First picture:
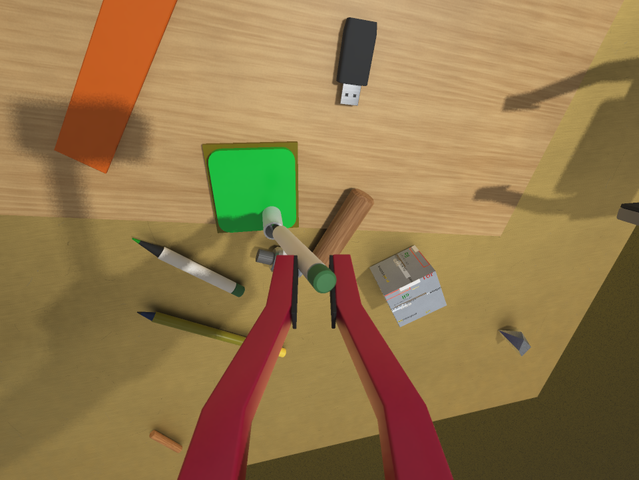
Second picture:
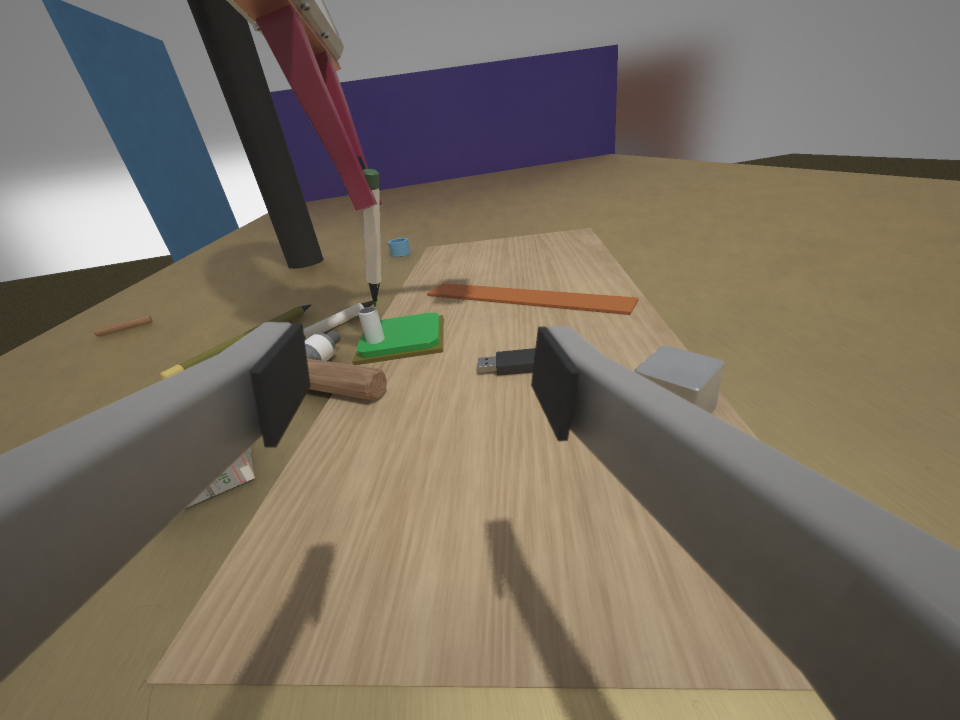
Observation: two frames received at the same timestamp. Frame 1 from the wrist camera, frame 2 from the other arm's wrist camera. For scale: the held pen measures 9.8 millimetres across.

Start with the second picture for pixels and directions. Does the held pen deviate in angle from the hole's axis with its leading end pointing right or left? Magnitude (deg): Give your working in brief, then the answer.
Leading end at x=375, y=306
50 mm back along its center line: x=372, y=240
If it were straight, that would be at x=355, y=236
The difference has a component of 14.7 px right
At about 1.56 px/mm, that's 14.7 / 1.56 = 9.4 mm
Its back end leans asin(9.4 / 50) = 11° that way, so its leading end points left
So: 11° left

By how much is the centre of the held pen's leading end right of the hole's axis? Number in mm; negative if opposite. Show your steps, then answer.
Leading end at x=375, y=306, hole at x=367, y=310
Gap along the axis ≈ 1.8 mm
Pushed straight in, it lands at x=375, y=308
Its miss has a component of 8.4 px right
Scale that way ≈ 1.41 px/mm
Offset = 8.4 / 1.41 = 6.0 mm
So: 6.0

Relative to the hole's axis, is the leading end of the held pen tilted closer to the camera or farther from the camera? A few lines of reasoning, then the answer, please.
If it were straight, the held pen would be seen about 71° from end-on
It's seen about 58° from end-on
Its back end leans 71 - 58 = 13° closer to the camera, so its leading end points farther from the camera
So: Farther

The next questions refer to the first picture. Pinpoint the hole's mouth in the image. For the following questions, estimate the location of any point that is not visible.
x=273, y=231

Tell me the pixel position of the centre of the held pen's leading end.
x=272, y=224

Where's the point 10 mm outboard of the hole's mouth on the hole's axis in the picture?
x=274, y=239

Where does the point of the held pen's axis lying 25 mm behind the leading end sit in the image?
x=282, y=235

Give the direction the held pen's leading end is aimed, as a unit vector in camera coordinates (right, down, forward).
[-0.36, -0.29, 0.89]

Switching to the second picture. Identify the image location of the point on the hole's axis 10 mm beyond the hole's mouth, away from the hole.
x=363, y=297

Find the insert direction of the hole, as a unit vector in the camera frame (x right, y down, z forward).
[0.13, 0.86, 0.49]

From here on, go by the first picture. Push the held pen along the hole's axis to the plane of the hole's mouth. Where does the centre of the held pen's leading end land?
x=272, y=223

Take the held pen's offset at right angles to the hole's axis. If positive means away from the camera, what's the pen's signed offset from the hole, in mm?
-6.1 mm

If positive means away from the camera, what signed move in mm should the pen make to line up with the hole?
+6.1 mm
